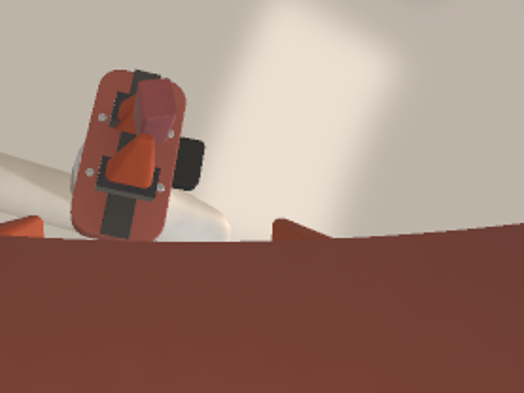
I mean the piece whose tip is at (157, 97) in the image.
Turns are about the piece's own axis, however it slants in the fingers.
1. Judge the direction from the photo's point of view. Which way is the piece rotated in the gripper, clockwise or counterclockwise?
counterclockwise
